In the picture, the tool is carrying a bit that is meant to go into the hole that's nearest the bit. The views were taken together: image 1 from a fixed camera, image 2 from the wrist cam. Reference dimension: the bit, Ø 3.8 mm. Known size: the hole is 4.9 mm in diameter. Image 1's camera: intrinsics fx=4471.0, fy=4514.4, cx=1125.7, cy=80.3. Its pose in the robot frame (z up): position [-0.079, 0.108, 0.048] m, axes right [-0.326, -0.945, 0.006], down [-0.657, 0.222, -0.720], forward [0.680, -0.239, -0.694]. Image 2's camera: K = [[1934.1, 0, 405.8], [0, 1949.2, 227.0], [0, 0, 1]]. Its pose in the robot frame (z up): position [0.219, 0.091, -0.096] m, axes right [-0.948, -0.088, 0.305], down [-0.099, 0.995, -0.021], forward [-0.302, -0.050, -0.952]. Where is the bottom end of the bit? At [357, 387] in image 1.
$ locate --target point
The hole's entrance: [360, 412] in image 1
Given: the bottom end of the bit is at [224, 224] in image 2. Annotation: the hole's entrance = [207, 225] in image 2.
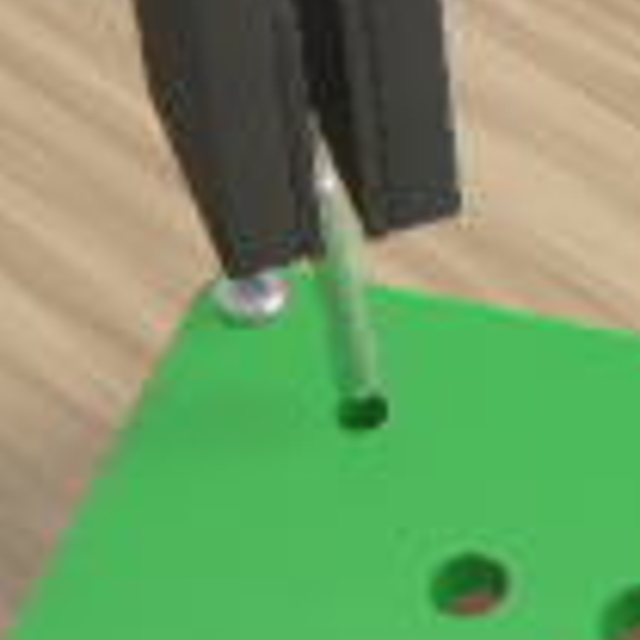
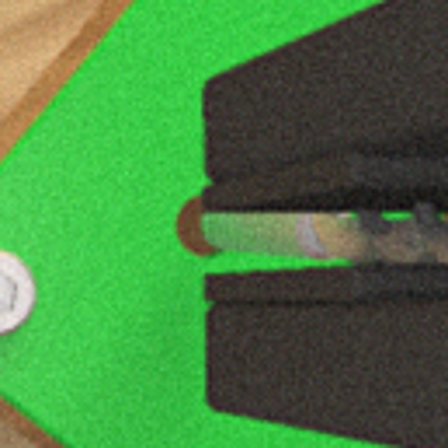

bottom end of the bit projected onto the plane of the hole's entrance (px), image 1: [362, 416]
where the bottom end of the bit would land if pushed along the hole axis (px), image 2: [214, 225]
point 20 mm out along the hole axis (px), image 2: [268, 218]
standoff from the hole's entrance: 0.38 cm
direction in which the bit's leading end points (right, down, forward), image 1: [0.02, 0.69, 0.72]
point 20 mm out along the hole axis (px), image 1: [333, 251]
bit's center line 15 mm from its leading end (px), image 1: [332, 270]
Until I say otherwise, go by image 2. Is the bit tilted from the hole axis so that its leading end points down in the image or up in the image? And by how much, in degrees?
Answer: up, 2°
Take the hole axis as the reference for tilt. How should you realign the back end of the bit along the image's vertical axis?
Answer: Tilt it up
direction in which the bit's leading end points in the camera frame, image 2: [-0.33, -0.02, 0.94]
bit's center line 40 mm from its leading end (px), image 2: [395, 234]
